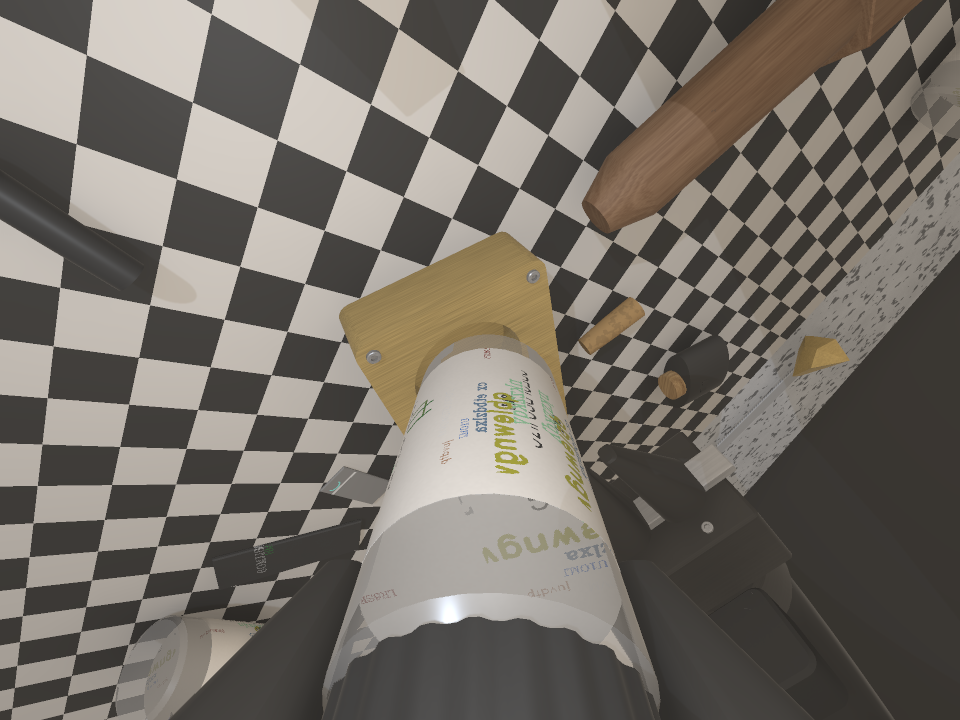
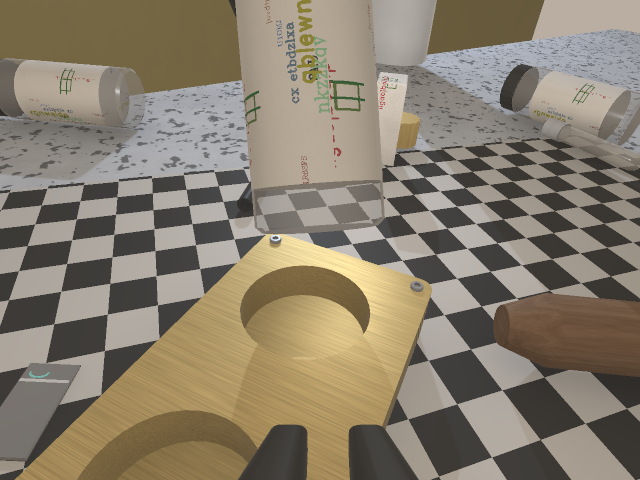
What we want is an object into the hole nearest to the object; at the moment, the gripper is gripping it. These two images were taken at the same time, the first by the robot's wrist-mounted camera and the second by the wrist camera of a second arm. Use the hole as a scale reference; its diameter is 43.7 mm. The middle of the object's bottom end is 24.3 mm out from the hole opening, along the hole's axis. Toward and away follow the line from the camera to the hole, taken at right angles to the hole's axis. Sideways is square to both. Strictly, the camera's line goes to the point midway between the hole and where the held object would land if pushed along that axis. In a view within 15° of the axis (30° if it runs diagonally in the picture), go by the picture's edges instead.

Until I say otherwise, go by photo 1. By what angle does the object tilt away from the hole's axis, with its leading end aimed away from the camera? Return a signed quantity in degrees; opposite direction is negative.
29
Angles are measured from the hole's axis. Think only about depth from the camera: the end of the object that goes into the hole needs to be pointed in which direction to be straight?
Toward the camera
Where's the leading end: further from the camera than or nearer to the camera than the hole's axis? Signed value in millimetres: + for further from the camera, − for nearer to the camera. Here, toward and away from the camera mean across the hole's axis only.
-12
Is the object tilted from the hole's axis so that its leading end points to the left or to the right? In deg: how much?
right, 15 degrees
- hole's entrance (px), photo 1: (470, 372)
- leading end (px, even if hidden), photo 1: (488, 396)
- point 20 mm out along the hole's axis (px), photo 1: (495, 407)
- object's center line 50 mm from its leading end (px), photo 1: (488, 502)
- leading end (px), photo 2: (320, 228)
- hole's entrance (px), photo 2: (305, 306)
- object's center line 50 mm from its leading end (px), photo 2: (308, 70)
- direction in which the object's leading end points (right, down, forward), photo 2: [0.07, 0.99, 0.09]
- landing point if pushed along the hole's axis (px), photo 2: (316, 283)
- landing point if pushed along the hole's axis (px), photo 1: (457, 351)
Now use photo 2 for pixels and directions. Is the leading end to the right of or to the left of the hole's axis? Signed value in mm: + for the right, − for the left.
3
